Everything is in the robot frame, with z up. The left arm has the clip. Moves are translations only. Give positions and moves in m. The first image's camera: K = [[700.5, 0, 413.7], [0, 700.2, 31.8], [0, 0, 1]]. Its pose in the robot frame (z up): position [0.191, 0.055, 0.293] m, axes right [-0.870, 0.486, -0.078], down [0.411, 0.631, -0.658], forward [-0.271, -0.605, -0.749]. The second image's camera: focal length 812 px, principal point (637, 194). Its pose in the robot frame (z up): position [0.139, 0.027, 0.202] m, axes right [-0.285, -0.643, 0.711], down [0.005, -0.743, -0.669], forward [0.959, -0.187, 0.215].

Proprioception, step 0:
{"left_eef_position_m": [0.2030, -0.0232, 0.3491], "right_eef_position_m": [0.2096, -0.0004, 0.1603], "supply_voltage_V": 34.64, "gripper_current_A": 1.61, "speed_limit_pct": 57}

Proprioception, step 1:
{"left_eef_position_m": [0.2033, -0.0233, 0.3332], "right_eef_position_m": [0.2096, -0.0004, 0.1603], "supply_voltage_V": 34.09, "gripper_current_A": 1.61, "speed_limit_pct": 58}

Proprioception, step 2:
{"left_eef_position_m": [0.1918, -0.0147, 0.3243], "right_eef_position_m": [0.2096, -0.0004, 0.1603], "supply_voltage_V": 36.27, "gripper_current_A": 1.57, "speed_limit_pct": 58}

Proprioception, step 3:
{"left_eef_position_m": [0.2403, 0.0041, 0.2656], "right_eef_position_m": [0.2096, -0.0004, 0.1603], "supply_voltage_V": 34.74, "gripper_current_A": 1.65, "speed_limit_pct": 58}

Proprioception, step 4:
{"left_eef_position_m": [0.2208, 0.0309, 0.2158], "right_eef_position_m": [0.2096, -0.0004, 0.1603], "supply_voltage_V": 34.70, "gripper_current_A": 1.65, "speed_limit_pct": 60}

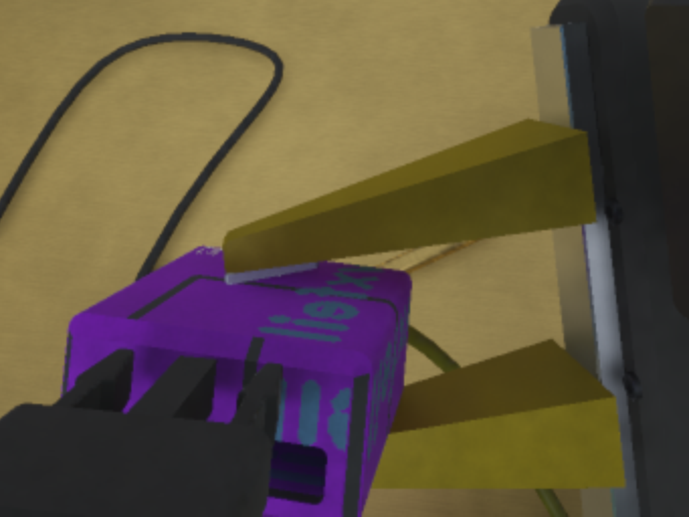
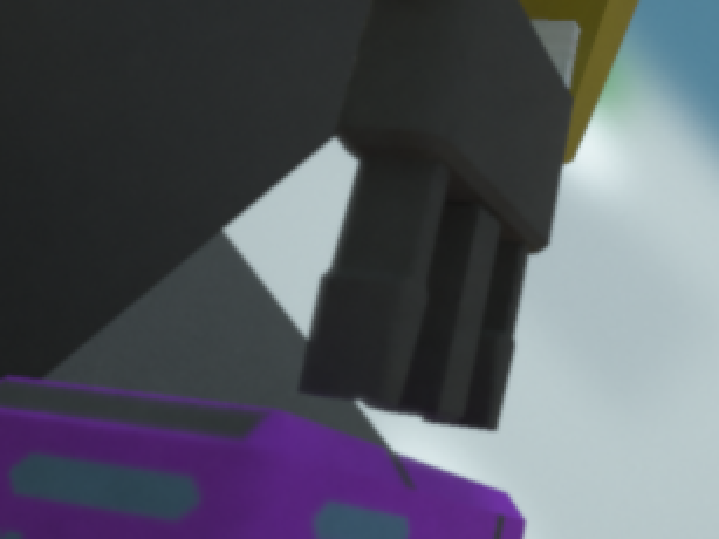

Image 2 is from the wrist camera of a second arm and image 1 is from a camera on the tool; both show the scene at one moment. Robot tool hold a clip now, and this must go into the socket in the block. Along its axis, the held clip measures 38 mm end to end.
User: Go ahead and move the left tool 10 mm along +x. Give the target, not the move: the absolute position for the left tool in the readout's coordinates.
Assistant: [0.2308, 0.0309, 0.2158]
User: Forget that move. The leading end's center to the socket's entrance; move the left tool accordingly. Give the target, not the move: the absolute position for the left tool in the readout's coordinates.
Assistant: [0.2215, 0.0395, 0.2054]
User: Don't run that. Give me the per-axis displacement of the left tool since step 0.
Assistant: [0.0178, 0.0541, -0.1333]
